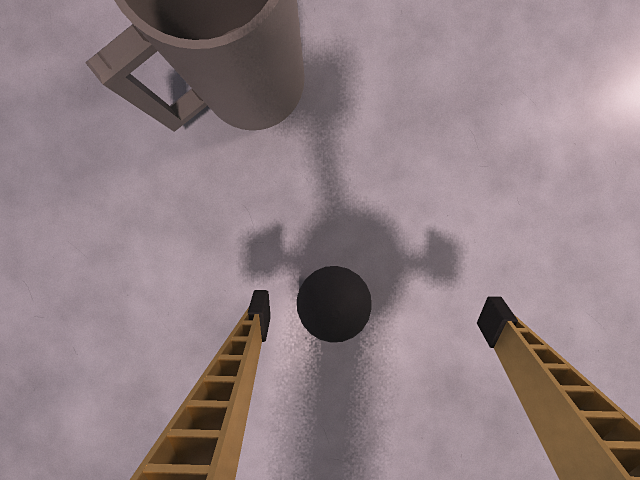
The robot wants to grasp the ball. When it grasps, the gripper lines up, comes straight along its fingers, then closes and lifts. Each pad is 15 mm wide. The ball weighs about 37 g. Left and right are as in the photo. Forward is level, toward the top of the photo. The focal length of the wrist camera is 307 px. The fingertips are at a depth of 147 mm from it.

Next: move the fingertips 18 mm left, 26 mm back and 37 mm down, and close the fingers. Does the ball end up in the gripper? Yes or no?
No

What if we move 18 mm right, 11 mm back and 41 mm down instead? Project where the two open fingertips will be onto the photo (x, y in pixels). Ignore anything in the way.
[310, 305] and [476, 310]

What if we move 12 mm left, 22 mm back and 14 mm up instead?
[237, 361] and [469, 368]
